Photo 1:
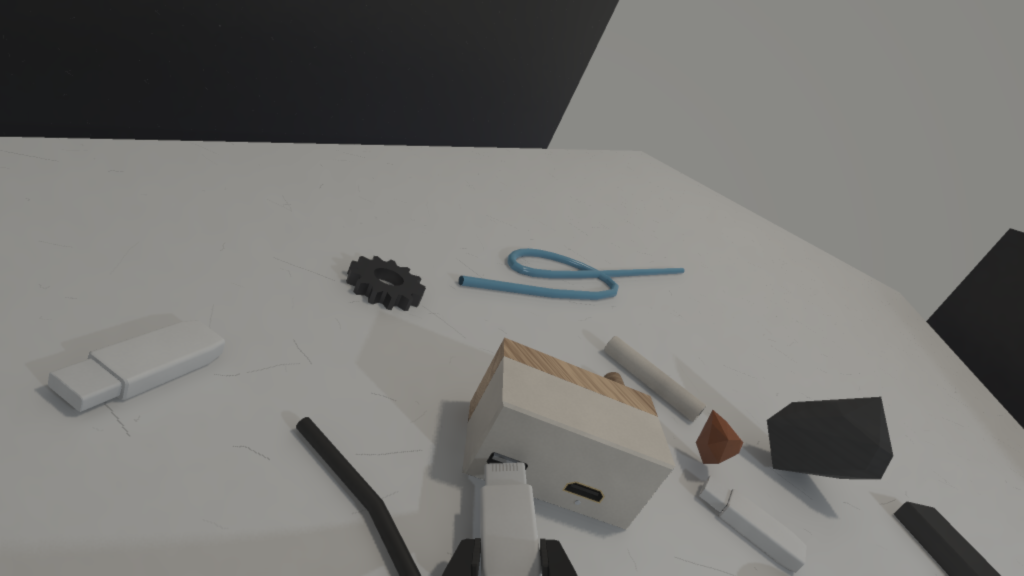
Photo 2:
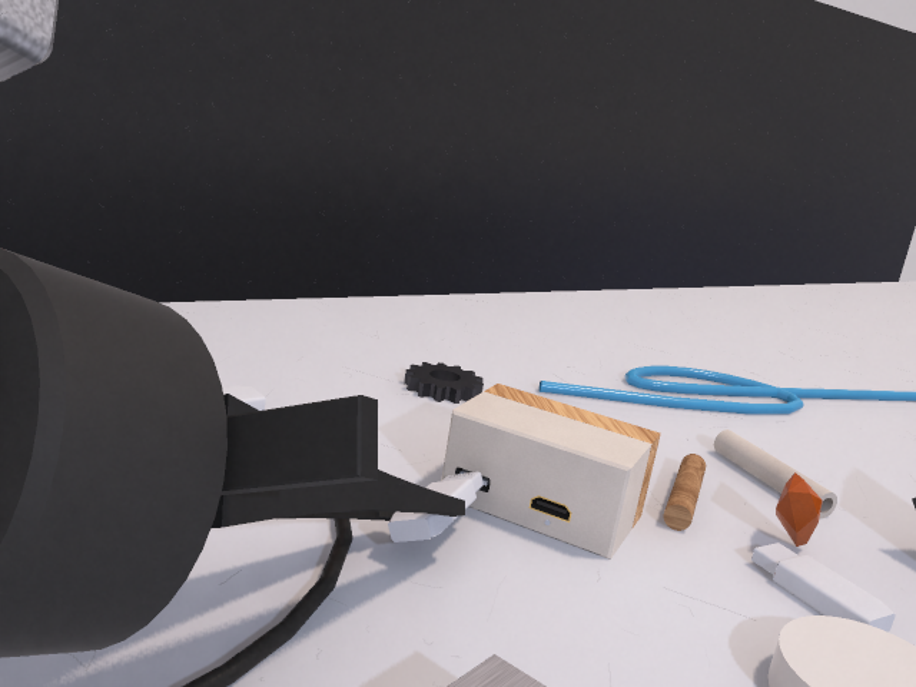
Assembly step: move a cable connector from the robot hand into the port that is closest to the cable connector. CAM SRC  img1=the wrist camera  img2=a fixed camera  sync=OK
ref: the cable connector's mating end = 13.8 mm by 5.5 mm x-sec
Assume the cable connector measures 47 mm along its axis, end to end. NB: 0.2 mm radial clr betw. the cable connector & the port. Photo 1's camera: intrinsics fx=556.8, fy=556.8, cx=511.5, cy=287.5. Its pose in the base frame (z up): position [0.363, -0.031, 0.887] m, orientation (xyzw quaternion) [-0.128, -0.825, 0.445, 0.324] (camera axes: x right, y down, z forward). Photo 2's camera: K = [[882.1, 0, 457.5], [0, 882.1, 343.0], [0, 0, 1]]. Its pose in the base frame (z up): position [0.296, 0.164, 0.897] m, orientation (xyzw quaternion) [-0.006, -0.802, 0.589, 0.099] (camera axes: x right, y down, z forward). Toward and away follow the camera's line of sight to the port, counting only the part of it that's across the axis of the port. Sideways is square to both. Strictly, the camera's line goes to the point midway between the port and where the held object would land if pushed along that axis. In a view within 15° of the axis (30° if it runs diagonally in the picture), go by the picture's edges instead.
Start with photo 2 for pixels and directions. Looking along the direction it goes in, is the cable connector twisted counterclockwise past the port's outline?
Yes.
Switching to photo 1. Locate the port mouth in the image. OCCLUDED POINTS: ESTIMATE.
(507, 463)
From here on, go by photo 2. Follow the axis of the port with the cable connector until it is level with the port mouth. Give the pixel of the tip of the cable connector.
(469, 477)
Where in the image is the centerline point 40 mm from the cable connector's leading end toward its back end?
(418, 522)
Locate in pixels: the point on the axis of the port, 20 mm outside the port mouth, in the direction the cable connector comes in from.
(447, 499)
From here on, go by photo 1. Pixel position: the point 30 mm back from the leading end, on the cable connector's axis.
(509, 542)
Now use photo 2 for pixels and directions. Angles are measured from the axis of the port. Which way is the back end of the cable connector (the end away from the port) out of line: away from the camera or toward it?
Toward it
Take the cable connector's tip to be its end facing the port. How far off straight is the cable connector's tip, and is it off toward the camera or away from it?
3°, away from the camera
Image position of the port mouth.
(472, 479)
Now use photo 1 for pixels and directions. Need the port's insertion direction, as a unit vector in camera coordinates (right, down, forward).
[0.00, -0.43, 0.90]
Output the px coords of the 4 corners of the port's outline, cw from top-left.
(492, 451), (529, 464), (522, 476), (485, 463)
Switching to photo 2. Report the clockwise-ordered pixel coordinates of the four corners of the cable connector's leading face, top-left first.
(446, 475), (480, 471), (484, 485), (449, 489)
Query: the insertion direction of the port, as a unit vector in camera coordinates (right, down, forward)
[0.44, -0.19, 0.88]
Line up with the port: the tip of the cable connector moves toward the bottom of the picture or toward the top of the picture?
down
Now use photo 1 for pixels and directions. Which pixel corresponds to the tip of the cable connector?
(504, 468)
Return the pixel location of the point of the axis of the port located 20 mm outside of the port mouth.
(506, 508)
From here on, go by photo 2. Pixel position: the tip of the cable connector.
(465, 480)
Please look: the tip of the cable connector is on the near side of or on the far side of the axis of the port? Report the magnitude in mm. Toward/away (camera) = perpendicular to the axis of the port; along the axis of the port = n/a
0 mm
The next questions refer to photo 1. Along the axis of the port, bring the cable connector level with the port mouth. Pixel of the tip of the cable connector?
(504, 461)
